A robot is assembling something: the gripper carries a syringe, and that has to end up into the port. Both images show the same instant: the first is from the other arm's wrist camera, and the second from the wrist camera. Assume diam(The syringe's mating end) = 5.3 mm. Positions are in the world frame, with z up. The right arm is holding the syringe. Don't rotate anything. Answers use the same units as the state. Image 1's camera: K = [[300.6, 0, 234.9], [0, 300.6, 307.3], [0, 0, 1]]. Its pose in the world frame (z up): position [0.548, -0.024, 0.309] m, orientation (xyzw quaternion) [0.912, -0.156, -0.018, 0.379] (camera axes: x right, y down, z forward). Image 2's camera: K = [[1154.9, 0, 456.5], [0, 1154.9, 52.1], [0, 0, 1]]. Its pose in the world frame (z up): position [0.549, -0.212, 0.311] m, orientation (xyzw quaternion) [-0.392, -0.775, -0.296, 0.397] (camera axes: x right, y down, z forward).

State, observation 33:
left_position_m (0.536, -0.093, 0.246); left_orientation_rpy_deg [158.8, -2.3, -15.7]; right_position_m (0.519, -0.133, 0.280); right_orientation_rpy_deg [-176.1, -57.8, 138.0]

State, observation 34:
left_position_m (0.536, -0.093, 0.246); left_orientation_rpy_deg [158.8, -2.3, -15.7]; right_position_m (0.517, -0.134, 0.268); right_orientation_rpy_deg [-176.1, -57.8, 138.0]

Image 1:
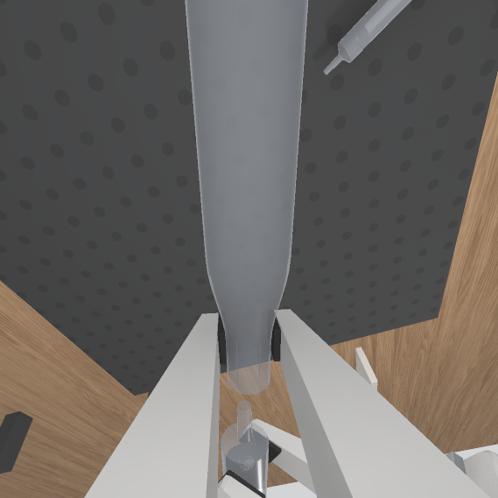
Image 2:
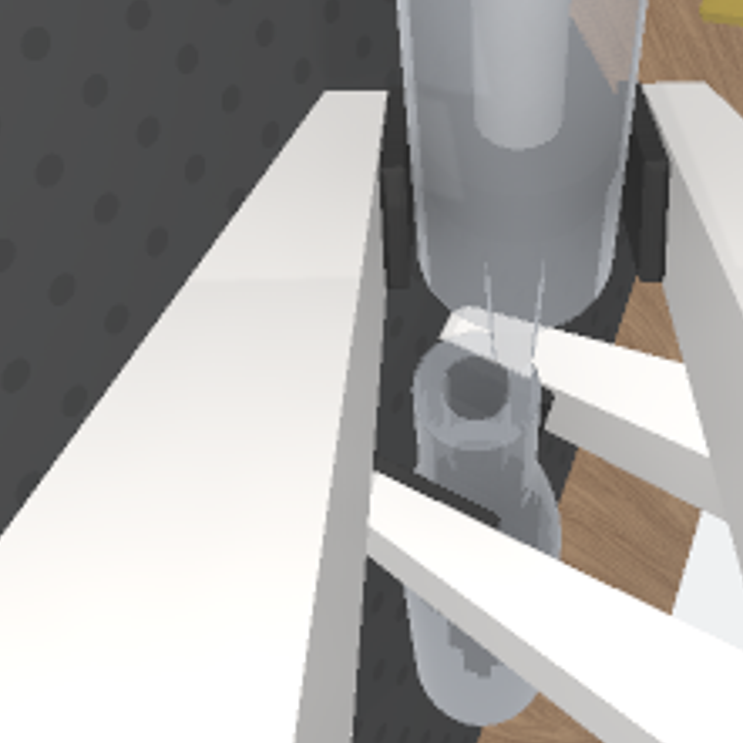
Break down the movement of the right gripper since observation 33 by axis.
(-0.002, -0.001, -0.012)
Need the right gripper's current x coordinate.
0.517
